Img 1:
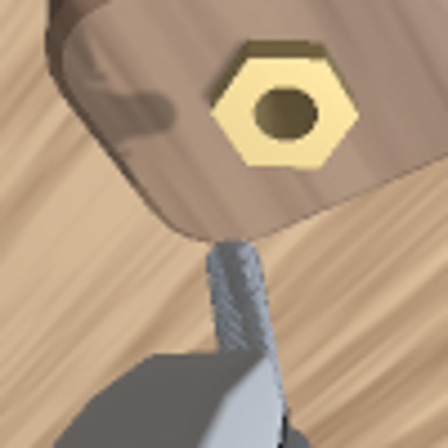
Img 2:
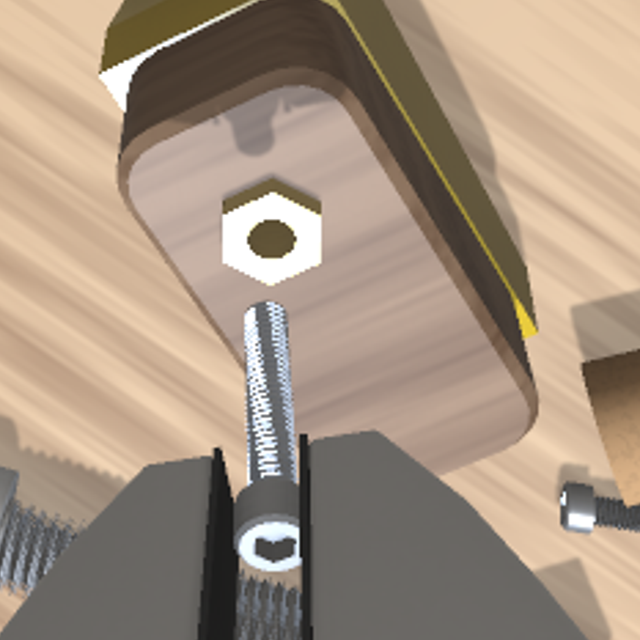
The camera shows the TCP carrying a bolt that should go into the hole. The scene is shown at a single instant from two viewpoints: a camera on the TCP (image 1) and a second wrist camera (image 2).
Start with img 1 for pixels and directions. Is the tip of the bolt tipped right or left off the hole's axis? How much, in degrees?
3° left
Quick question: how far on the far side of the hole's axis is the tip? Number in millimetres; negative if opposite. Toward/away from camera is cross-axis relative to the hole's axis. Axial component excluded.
1
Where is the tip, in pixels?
(233, 259)
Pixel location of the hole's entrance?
(285, 114)
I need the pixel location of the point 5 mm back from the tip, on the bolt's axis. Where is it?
(239, 303)
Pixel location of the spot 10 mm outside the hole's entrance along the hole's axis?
(294, 190)
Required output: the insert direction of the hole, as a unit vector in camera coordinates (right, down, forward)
[-0.17, -0.73, 0.66]
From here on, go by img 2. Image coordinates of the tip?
(266, 316)
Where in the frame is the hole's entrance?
(271, 239)
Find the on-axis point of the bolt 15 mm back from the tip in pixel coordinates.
(271, 451)
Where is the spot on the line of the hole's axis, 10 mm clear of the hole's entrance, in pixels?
(273, 305)
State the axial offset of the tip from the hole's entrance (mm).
17
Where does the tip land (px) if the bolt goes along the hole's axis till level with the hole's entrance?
(263, 201)
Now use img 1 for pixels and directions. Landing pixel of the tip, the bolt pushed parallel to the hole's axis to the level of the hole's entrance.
(224, 123)
